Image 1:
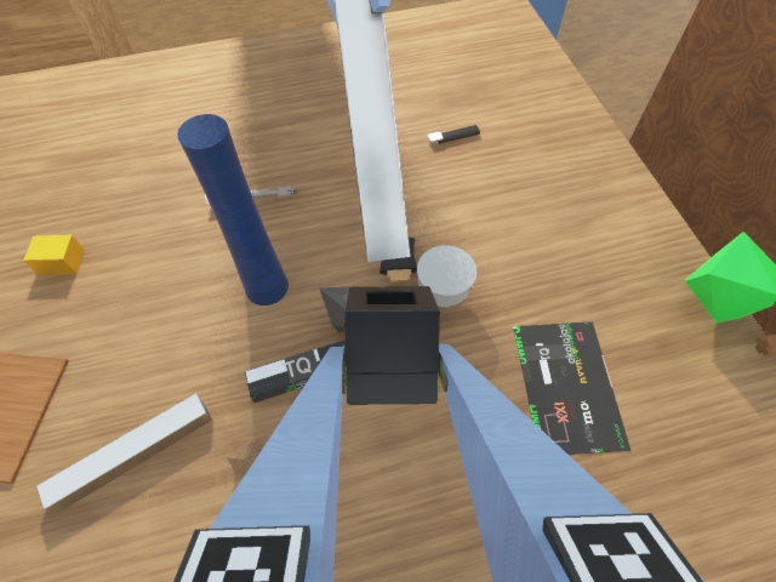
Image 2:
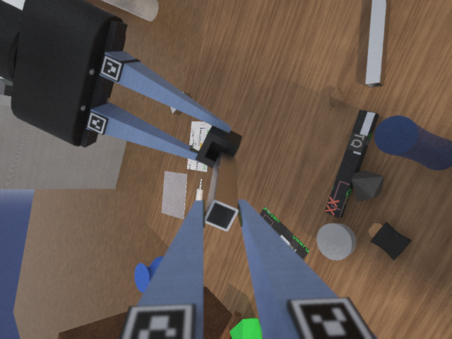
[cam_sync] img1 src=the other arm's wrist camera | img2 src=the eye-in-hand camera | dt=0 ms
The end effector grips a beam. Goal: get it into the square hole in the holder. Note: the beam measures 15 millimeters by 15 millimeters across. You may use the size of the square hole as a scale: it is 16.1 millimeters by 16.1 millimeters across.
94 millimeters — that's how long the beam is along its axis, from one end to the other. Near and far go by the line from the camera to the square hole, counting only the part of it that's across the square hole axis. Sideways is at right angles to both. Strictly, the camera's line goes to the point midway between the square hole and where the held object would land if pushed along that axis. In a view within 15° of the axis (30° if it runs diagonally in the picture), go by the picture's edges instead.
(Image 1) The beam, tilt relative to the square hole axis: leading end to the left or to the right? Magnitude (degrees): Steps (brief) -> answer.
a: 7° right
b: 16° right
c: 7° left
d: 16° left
Leading end at (387, 256)
50 mm back along its center line: (370, 108)
If it were straight, that would be at (387, 106)
The difference has a component of 17.5 px to the left
At about 3.03 px/mm, that's 17.5 / 3.03 = 5.8 mm
Its back end leans asin(5.8 / 50) = 7° that way, so its leading end points to the right
=> a
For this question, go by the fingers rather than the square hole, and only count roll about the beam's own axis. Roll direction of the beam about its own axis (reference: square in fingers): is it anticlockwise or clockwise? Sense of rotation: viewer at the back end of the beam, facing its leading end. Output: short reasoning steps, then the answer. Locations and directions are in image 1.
Across its leading end, its midline runs from (366, 258) to (408, 253)
Square in the fingers, that would run from (368, 259) to (406, 252)
So it's rolled about 24° clockwise
=> clockwise
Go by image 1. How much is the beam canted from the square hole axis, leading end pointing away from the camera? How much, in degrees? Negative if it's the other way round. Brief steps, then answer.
If it were straight, the beam would be seen about 79° from end-on
It's seen about 82° from end-on
Its back end leans 82 - 79 = 3° further from the camera, so its leading end points nearer to the camera
=> -3
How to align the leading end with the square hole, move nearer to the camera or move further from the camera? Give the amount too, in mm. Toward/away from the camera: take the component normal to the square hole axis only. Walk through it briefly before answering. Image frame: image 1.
Image 1: leading end at (387, 256), square hole at (390, 297)
Image 2: leading end at (225, 162), square hole at (216, 153)
Let g be the gap along the axis, d the offset away from image 1's camera, and s the offset to the right in image 1
s ≈ -1.2 mm
In image 1 it looks 14.4 mm out along the axis: 0.96 g + 0.27 d = 14.4
In image 2 it looks 9.6 mm across the axis (right is positive): 1.0 d - 0.08 s = 9.6
Solving: g = 12.3 mm, d = 9.5 mm
=> 9.5 mm nearer
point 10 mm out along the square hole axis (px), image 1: (391, 268)
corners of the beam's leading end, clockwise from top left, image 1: (366, 256), (406, 251), (410, 256), (366, 262)
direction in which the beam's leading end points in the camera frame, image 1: [0.11, 0.97, 0.20]
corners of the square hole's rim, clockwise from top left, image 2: (212, 141), (228, 150), (221, 165), (204, 157)
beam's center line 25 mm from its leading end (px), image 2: (224, 172)
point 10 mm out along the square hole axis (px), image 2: (214, 157)
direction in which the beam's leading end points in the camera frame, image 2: [0.02, -0.33, 0.94]
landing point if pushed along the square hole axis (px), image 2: (226, 157)
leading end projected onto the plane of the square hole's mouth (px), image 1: (387, 289)
